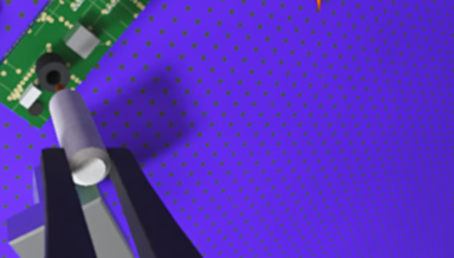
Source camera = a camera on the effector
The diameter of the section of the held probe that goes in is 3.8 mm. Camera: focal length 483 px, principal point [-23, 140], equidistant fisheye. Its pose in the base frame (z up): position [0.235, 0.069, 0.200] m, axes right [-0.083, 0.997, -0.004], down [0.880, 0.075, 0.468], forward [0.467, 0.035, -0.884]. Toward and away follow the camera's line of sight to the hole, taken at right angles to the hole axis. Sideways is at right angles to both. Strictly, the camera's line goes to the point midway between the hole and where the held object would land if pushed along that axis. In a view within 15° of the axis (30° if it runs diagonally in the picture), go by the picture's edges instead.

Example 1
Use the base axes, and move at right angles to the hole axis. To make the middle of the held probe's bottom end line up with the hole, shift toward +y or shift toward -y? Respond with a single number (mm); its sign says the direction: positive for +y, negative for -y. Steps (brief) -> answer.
Move to the right ≈ -0.8 mm, along [-0.49, 0.87, 0.00]
Move away from the viewer ≈ 0.1 mm, along [0.87, 0.49, 0.00]
y: -0.8 × 0.87 + 0.1 × 0.49 = -0.6 mm
So: -0.6

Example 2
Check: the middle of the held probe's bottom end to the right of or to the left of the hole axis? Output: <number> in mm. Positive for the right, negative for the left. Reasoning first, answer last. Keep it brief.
Tip at [58, 82], hole at [54, 77]
Gap along the axis ≈ 6.6 mm
Pushed straight in, it lands at [56, 76]
Its miss has a component of 2.1 px to the right
Scale that way ≈ 2.52 px/mm
Offset = 2.1 / 2.52 = 0.8 mm
So: 0.8

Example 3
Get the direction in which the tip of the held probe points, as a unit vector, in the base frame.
[-0.04, -0.01, -1.00]

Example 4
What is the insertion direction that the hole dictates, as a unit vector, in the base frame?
[0.00, 0.00, -1.00]

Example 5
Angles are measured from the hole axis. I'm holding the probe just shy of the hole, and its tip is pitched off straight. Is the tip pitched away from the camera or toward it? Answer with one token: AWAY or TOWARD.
TOWARD

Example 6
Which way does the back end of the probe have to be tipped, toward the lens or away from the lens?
Toward the lens
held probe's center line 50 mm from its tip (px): [83, 150]
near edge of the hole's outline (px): [51, 71]
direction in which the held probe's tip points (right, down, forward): [0.00, -0.50, 0.86]
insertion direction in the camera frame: [0.00, -0.47, 0.88]
